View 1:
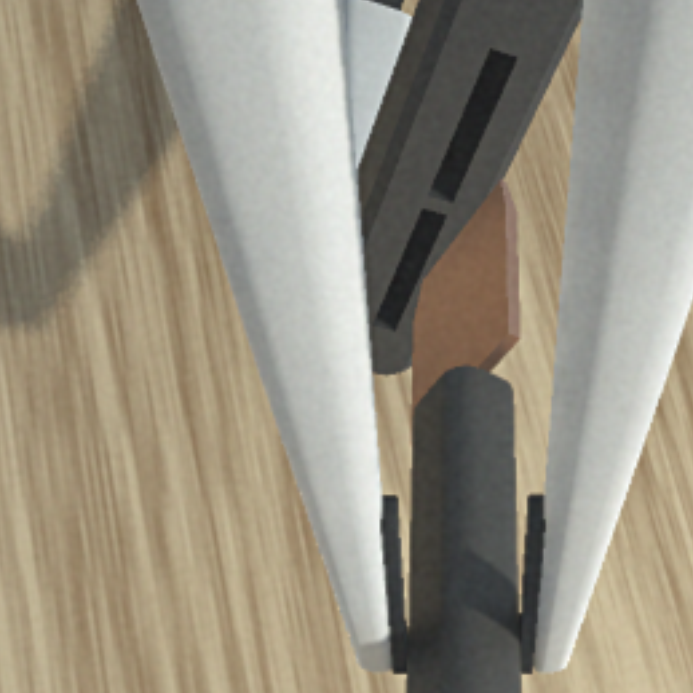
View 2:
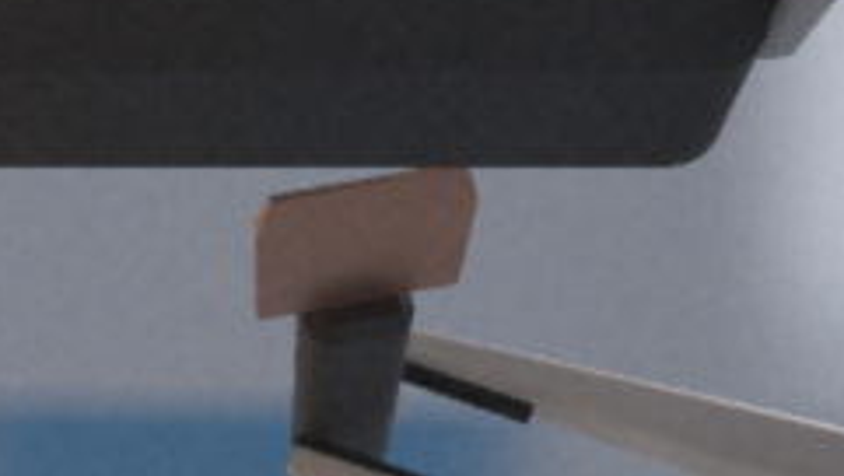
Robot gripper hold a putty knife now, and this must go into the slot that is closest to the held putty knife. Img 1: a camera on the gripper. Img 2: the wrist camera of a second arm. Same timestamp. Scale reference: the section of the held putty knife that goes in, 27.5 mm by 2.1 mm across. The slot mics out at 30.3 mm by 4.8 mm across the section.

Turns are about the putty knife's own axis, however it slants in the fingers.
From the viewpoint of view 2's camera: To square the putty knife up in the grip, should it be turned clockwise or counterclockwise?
Clockwise
